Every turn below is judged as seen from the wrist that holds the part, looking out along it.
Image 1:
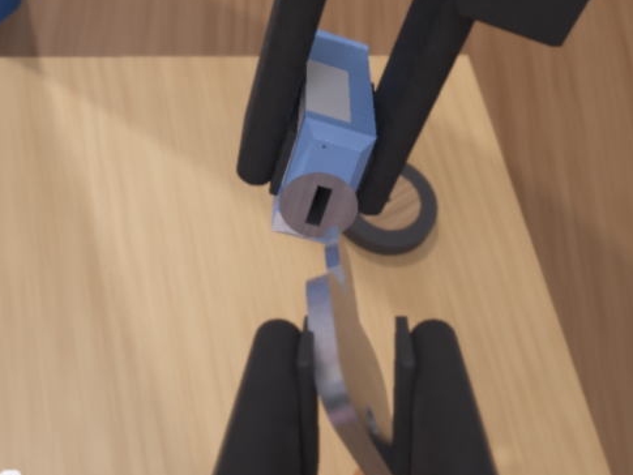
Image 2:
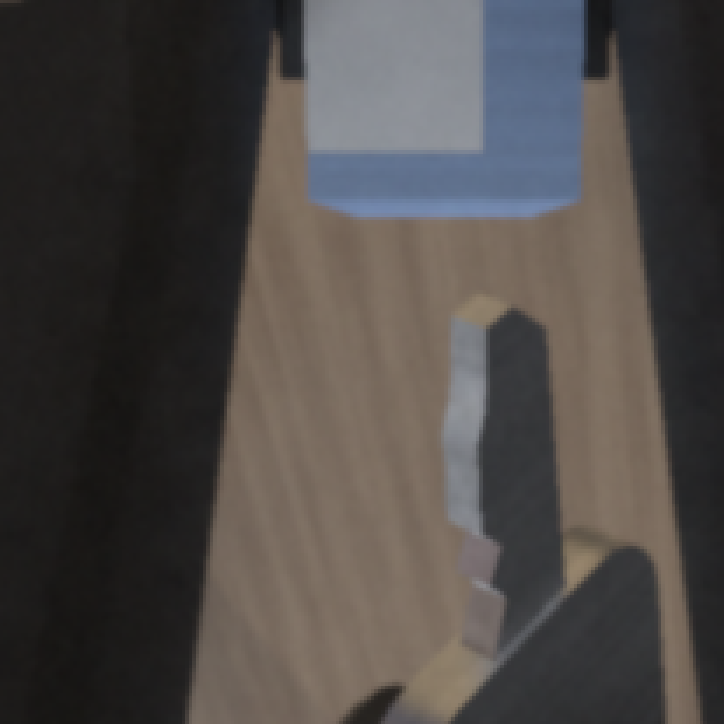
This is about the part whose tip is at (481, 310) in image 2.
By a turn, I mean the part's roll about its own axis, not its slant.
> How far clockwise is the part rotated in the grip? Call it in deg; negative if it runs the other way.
-20

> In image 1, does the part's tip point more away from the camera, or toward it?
Away

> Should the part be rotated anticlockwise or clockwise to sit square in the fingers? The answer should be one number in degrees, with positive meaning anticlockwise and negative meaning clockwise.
-20
